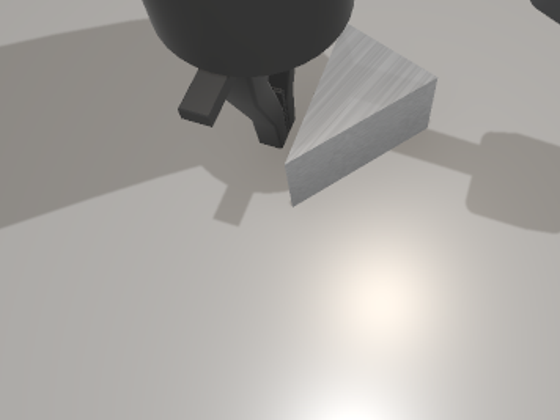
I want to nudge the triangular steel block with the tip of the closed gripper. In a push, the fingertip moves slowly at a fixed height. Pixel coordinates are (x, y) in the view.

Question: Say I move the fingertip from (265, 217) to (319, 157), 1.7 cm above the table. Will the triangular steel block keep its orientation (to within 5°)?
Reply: Yes
